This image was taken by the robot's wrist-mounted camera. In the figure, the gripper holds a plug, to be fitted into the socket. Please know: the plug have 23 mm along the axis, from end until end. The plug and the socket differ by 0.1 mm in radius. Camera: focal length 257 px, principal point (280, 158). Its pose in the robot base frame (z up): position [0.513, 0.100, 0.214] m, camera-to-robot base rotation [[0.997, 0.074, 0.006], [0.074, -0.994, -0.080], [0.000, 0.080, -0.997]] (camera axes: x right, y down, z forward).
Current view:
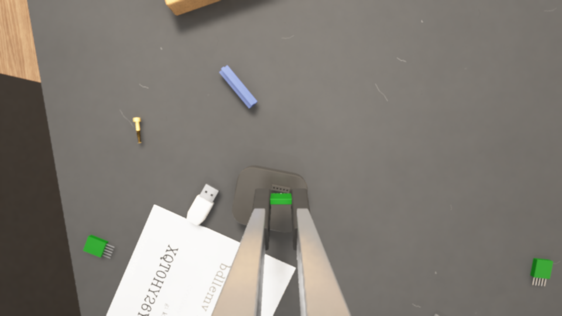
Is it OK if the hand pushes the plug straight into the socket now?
Not yet. Turn the plug 11° clockwise, as seen from its rear end. Move the plug 1 mm up in the image. Then guide it straight in.

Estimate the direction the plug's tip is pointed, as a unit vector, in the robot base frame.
[0.00, 0.00, -1.00]

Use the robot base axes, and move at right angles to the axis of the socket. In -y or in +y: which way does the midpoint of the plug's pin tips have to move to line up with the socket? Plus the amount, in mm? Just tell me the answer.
1 mm +y

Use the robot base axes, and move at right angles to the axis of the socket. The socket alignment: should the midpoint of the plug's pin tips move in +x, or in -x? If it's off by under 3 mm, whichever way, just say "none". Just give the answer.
none

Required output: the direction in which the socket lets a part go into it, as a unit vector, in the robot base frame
[0.00, 0.00, -1.00]

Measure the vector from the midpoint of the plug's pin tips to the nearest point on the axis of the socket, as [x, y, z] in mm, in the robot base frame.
[-0.4, 1.2, 0.0]
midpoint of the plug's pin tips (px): (281, 193)
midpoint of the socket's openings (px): (280, 189)
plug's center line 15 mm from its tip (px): (281, 198)
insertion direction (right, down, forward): [0.00, -0.08, 1.00]
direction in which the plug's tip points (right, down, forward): [0.00, -0.08, 1.00]
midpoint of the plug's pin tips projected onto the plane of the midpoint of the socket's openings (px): (281, 190)
